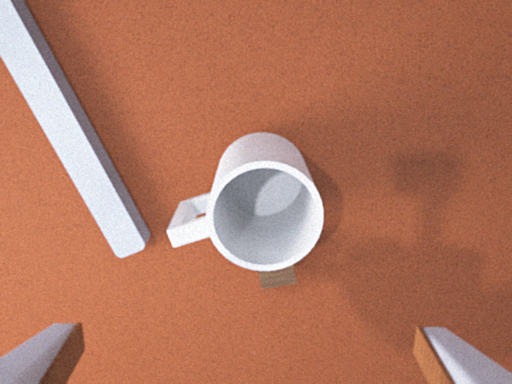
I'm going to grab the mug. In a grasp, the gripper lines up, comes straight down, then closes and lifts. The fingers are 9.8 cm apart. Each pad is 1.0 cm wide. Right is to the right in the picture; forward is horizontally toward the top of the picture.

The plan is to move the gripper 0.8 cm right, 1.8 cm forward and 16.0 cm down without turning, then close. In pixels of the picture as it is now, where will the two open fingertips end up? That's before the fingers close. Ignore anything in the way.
(186, 152) and (344, 155)

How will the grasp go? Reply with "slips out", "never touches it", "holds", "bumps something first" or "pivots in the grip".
slips out

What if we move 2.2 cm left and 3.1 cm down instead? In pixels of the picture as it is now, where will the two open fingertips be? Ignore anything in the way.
(53, 282) and (325, 285)

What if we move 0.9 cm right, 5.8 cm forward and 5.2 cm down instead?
(140, 113) and (407, 116)

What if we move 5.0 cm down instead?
(128, 259) and (372, 262)

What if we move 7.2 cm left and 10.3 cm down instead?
(15, 212) and (207, 215)
